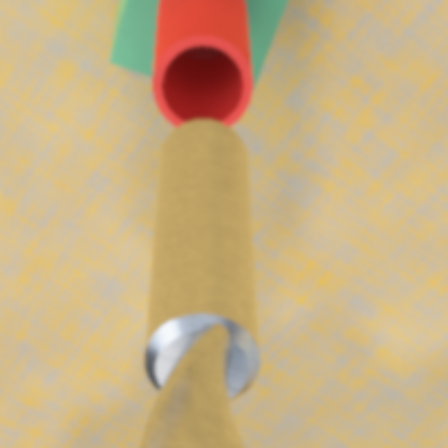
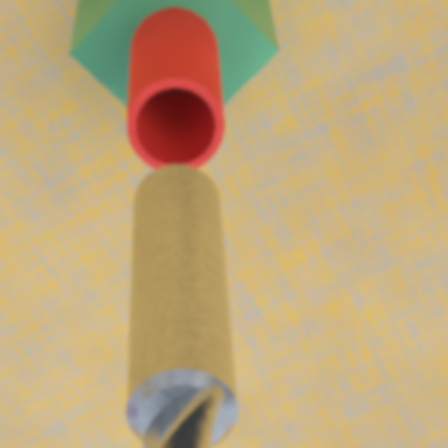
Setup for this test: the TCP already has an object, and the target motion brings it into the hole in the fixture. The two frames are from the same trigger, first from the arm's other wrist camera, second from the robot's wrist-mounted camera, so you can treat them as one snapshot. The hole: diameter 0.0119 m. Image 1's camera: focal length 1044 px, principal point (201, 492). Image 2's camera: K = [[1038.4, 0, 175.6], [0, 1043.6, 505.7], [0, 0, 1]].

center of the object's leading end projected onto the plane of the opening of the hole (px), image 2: (175, 126)
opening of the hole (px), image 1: (202, 86)
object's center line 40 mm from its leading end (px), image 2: (181, 393)
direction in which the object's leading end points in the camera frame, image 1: [0.00, -0.70, 0.71]
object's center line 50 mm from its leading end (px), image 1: (202, 405)

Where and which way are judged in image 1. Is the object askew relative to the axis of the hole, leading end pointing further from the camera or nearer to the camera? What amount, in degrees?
further, 0.2 deg
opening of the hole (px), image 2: (175, 127)

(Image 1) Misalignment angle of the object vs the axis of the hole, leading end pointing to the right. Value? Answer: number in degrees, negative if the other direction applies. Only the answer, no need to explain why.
0.3
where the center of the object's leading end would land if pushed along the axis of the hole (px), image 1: (203, 87)
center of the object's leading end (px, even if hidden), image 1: (203, 158)
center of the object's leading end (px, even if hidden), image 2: (176, 201)
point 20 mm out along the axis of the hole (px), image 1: (203, 151)
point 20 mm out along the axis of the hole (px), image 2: (176, 194)
